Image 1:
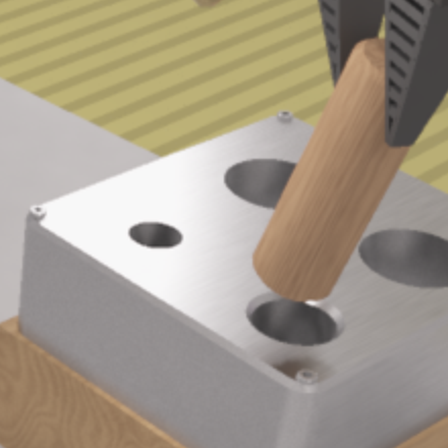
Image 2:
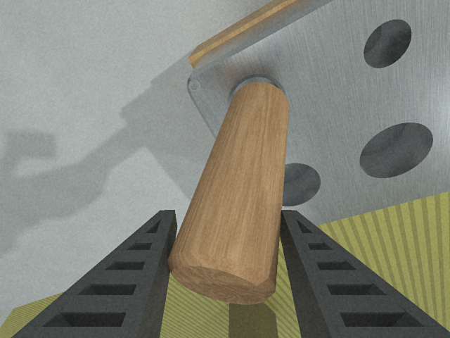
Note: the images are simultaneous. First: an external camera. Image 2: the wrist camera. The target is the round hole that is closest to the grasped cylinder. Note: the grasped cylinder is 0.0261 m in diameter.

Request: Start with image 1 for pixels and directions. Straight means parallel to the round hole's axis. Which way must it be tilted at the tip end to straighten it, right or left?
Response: right
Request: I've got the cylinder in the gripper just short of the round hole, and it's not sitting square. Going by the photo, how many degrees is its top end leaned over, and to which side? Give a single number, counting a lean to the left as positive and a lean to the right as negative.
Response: -14°
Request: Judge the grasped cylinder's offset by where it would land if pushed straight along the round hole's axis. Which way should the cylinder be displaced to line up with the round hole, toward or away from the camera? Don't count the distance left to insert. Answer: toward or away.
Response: away
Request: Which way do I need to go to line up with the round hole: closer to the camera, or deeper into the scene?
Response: Deeper into the scene.
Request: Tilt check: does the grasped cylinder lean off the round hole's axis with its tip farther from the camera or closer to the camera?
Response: Farther
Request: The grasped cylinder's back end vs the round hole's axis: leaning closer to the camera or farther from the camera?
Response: Closer
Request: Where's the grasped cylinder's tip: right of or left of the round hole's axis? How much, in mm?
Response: 3.9 mm left
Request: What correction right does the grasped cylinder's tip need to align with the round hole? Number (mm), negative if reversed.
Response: 3.9
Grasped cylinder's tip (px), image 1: [290, 276]
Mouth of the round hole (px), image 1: [295, 317]
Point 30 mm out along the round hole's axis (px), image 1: [312, 233]
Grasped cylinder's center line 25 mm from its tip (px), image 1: [323, 213]
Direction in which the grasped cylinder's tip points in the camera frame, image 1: [-0.27, 0.68, 0.68]
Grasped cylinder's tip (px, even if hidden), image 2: [259, 108]
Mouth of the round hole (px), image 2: [256, 105]
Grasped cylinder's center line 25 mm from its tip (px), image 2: [251, 142]
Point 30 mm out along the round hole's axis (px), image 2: [261, 132]
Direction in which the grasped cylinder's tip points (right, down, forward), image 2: [0.23, -0.72, 0.65]
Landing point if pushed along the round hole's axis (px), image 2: [257, 96]
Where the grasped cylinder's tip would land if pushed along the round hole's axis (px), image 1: [282, 318]
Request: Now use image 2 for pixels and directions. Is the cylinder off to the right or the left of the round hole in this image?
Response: The right
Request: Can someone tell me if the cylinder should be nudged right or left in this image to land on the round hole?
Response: It should be nudged left.
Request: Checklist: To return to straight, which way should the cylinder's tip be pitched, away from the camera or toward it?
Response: The tip should be pitched 6° away from the camera.
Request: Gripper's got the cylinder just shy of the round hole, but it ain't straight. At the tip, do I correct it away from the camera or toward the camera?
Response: Away
